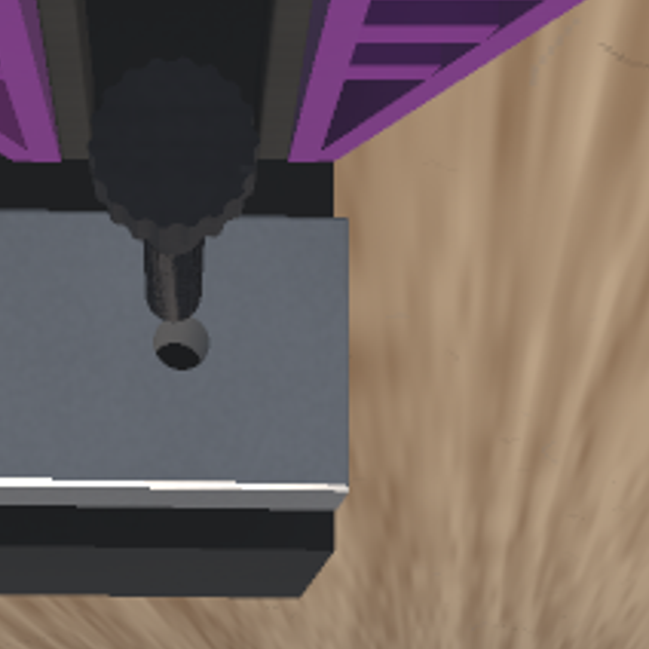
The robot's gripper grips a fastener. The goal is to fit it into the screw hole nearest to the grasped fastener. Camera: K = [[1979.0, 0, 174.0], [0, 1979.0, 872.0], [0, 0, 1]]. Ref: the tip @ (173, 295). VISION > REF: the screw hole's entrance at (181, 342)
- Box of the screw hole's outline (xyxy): [153, 314, 209, 370]
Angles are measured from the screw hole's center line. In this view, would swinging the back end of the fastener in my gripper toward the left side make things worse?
Yes
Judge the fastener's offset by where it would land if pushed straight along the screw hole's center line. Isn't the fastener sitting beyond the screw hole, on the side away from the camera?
No
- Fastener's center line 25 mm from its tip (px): (173, 169)
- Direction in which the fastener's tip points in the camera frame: [0.00, 0.00, 1.00]
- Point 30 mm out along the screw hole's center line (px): (212, 205)
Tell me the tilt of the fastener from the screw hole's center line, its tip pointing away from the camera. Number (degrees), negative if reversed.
3
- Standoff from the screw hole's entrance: 22 mm
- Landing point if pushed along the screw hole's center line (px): (156, 383)
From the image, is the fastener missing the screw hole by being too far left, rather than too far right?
Yes
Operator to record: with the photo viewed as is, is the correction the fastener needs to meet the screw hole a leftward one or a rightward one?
Rightward
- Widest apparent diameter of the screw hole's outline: 57 px
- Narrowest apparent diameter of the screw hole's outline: 55 px
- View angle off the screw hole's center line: 18°
